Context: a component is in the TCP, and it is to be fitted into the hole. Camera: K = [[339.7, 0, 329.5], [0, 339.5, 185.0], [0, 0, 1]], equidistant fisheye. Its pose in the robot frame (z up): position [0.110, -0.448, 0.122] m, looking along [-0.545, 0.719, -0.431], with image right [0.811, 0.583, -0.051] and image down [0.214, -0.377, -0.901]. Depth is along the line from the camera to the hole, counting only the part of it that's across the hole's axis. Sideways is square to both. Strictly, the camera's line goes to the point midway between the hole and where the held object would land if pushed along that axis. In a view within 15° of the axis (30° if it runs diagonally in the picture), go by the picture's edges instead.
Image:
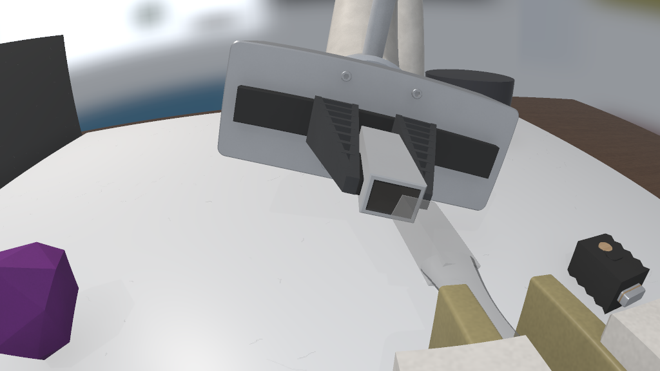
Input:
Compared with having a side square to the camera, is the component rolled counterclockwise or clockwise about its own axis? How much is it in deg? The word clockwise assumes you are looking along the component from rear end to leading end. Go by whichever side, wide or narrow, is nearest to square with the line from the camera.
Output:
Counterclockwise, 35°
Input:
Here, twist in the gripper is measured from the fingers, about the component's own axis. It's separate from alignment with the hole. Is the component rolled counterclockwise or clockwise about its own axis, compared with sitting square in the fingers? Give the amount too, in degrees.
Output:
Clockwise, 22°
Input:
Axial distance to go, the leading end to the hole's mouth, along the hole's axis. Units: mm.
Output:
3.5 mm
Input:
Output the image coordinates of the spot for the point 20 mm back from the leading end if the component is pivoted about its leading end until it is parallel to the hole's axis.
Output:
(429, 254)
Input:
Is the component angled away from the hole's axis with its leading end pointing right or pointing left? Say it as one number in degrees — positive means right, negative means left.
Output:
-10
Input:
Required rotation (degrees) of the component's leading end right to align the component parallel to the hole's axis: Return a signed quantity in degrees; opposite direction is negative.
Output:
+10
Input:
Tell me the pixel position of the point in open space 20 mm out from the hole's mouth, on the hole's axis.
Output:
(404, 242)
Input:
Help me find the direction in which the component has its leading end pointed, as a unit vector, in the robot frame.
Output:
[-0.73, 0.67, 0.15]
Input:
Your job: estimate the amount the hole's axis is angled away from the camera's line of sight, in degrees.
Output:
27°
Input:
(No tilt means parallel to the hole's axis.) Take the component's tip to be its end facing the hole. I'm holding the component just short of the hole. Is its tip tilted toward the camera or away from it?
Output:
Toward the camera.
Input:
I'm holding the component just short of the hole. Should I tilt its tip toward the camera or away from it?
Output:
Away from the camera.
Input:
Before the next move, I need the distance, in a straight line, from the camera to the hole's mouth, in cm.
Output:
8.8 cm
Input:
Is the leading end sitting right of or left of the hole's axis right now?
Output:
Right
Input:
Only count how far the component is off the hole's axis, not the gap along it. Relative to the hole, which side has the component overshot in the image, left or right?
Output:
Right
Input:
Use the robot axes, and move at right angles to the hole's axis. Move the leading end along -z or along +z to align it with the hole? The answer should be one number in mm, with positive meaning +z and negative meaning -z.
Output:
+0.8
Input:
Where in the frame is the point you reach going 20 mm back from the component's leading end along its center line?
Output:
(448, 264)
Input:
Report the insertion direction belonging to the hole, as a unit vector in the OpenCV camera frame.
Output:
[0.04, -0.40, 0.92]
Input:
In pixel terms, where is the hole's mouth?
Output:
(393, 199)
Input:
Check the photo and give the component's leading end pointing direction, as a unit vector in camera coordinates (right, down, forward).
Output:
[-0.20, -0.54, 0.81]
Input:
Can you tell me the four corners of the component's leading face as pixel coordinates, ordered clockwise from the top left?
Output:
(402, 194), (433, 201), (422, 220), (391, 214)
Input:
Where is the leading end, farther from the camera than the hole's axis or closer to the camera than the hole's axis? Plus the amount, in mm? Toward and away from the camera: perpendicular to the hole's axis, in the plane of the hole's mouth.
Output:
Farther, 2.2 mm
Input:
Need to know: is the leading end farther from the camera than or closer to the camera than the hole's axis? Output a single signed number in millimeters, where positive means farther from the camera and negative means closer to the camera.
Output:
+2.2
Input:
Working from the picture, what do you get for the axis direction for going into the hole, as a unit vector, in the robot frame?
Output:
[-0.55, 0.84, -0.04]
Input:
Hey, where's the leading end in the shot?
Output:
(412, 208)
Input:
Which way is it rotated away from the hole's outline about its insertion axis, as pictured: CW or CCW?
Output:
CW
